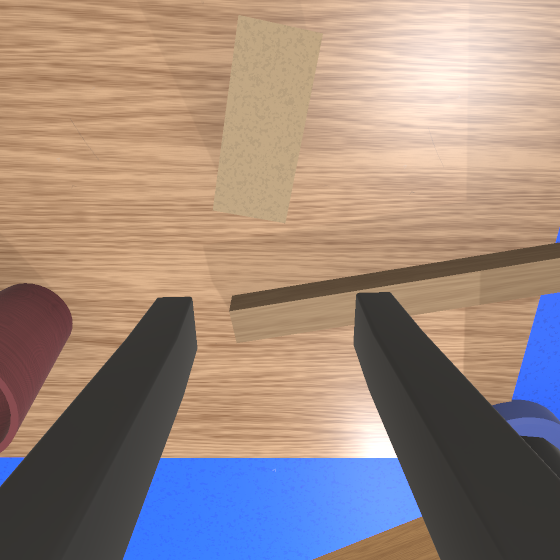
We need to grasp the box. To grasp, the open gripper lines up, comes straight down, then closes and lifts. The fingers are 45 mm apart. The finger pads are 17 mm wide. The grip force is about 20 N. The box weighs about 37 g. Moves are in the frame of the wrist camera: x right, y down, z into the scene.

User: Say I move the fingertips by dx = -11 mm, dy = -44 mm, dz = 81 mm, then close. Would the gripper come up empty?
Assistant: No
